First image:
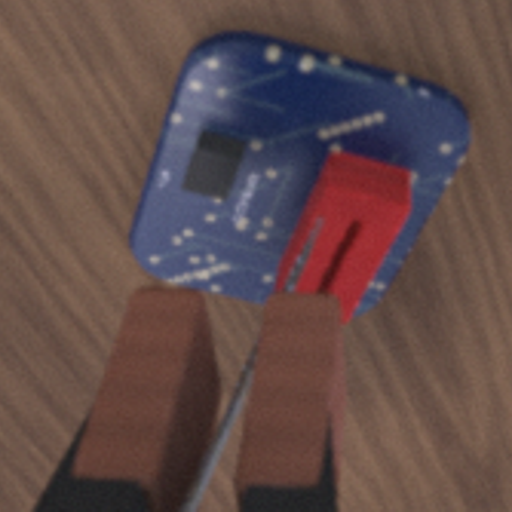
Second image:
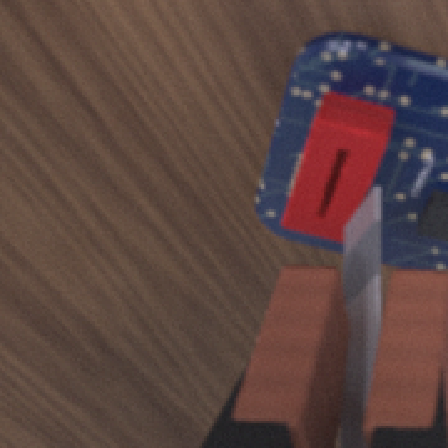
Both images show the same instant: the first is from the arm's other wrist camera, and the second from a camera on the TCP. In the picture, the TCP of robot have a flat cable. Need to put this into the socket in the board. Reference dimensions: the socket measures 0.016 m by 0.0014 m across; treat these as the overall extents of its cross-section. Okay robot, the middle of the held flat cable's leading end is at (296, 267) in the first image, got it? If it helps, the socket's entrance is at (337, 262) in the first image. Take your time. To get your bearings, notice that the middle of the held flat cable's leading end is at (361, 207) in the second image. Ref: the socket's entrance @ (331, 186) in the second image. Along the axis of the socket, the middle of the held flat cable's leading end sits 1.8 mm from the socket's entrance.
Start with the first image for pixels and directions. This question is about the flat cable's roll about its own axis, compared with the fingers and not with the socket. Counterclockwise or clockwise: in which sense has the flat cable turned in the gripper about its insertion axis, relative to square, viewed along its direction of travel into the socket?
Clockwise

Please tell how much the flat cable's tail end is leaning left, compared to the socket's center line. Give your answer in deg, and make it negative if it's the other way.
12.6

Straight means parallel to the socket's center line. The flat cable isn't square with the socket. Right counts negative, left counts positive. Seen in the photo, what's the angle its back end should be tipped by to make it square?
-12.6°

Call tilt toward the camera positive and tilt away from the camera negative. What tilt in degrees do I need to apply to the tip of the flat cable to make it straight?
+15.9°

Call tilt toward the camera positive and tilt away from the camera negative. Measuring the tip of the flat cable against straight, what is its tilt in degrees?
-15.9°

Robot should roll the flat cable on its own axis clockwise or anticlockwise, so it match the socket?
anticlockwise

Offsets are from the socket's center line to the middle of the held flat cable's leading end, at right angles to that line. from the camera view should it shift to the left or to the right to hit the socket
to the right

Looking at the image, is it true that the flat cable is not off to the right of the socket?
Yes

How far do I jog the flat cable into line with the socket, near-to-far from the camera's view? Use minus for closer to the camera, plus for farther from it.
+1 mm

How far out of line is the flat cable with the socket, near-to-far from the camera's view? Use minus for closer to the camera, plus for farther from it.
-1 mm

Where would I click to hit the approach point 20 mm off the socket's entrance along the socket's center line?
(316, 469)

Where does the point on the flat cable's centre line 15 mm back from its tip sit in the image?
(244, 382)

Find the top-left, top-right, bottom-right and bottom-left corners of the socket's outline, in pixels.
(352, 221), (363, 224), (323, 300), (313, 297)

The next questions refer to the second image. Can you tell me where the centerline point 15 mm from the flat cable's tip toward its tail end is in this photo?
(360, 342)

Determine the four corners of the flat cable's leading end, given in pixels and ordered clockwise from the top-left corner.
(374, 186), (380, 186), (350, 226), (345, 226)

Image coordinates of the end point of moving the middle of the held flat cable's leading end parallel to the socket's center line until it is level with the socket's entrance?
(364, 195)

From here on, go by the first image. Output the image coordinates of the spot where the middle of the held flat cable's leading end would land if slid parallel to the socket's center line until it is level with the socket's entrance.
(298, 252)

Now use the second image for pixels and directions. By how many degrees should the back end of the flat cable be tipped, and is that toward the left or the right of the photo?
14.9°, toward the left.
